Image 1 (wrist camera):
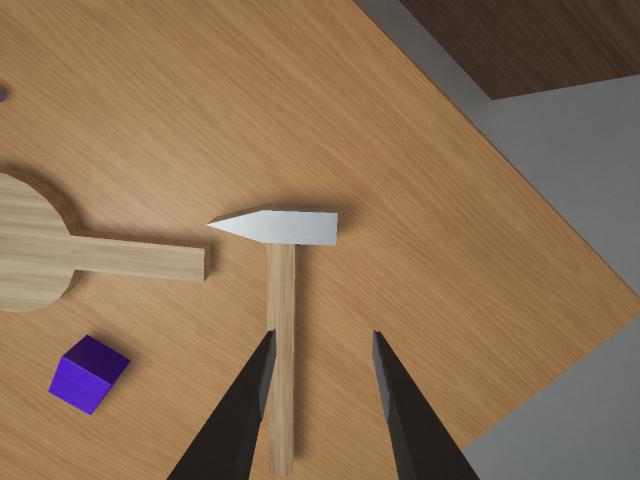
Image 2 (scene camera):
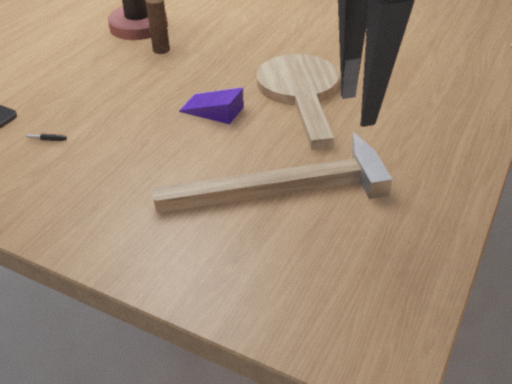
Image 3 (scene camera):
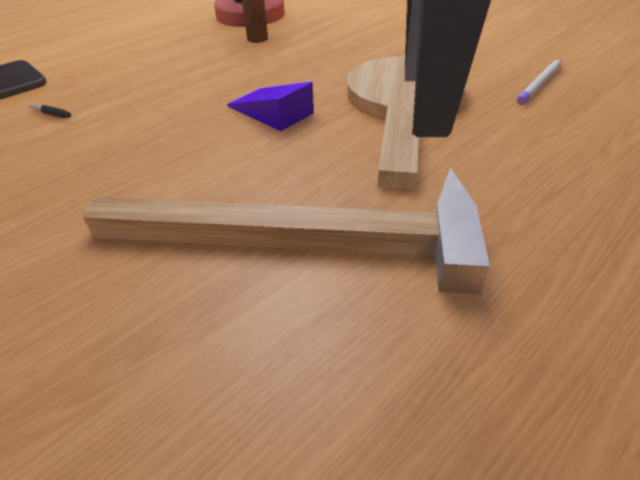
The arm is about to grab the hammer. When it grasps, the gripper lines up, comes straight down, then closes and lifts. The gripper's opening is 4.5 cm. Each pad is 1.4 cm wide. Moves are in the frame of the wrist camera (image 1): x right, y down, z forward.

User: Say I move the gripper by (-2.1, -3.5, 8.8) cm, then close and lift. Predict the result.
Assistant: It's held firmly, and lifts cleanly.

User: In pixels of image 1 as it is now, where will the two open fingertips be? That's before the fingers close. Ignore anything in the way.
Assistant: (262, 257) and (325, 257)
